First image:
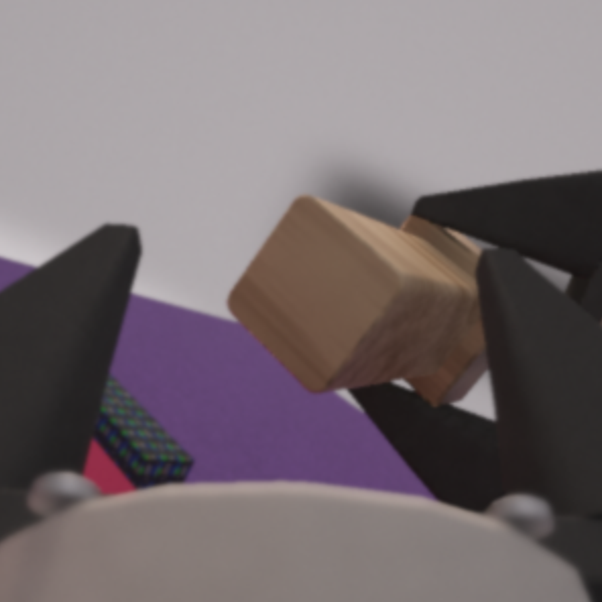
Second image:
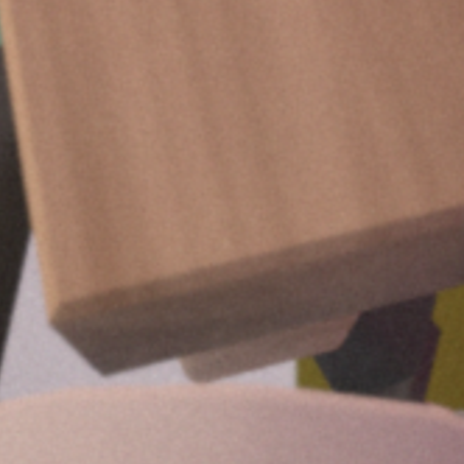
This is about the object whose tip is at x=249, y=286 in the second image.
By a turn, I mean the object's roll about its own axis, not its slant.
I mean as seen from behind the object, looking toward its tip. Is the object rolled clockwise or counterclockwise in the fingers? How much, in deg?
17° counterclockwise
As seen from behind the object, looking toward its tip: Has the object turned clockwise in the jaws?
No
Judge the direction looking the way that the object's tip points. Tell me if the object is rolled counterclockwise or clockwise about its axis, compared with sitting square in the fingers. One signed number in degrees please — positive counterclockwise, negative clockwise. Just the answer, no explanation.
17
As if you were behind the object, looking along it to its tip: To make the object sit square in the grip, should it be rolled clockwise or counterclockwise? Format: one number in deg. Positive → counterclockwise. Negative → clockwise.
-17
